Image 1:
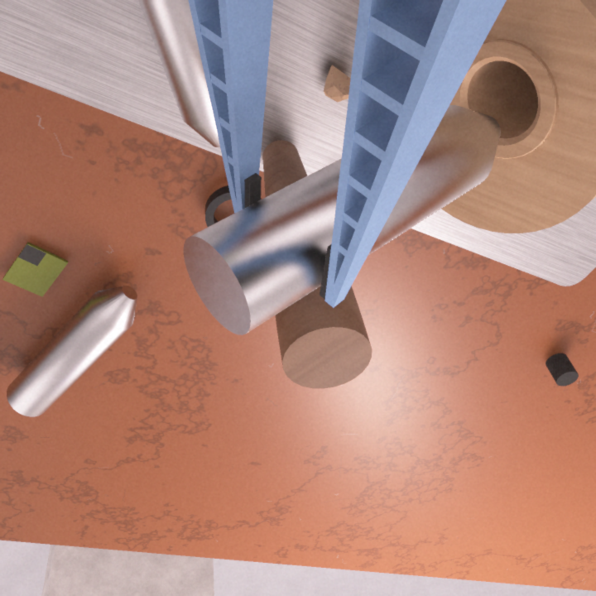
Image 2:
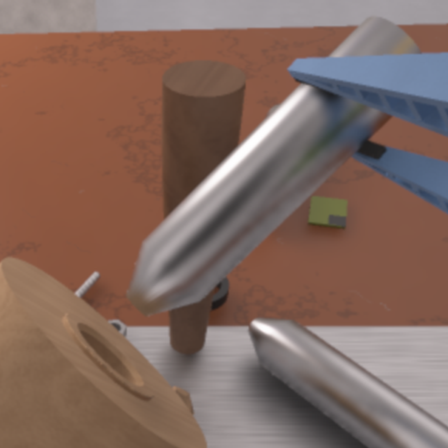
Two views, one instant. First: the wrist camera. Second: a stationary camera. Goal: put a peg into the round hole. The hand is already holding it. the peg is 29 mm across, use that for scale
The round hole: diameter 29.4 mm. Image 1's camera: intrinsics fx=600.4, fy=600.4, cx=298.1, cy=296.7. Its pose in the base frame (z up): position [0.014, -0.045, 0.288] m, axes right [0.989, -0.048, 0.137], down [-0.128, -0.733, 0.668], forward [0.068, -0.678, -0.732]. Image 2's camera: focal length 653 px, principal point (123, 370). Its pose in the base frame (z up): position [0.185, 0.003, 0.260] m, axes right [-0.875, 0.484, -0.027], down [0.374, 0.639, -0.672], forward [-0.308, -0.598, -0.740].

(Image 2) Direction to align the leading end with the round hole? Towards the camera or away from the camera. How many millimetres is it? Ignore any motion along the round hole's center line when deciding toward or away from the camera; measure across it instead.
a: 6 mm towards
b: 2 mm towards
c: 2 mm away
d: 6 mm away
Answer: d
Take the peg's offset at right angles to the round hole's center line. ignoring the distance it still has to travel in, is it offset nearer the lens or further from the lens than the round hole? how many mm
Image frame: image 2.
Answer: nearer the lens, 6 mm
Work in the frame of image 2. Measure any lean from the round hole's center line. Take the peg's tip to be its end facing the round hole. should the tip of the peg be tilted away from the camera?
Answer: yes
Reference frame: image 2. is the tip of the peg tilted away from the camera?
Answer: no
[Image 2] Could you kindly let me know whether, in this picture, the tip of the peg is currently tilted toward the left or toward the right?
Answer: The tip is tilted toward the left.
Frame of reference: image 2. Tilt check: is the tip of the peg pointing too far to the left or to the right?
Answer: left
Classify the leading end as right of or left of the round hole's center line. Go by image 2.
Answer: left
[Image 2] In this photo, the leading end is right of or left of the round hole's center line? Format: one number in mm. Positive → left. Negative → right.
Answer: 6
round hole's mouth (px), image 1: (498, 102)
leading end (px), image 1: (487, 129)
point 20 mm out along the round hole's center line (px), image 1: (468, 121)
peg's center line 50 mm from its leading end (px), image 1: (391, 185)
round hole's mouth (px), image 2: (111, 354)
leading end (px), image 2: (135, 305)
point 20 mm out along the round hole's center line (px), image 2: (148, 315)
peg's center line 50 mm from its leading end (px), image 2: (240, 203)
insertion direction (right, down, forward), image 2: [-0.68, 0.70, 0.20]
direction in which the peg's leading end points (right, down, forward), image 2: [-0.71, 0.68, 0.16]
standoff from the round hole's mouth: 20 mm
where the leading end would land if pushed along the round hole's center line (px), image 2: (97, 346)
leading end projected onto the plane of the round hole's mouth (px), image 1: (517, 110)
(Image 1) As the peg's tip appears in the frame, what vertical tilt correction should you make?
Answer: Tip tilted up
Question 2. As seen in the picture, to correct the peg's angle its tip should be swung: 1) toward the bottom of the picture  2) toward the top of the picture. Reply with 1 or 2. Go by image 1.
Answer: 2
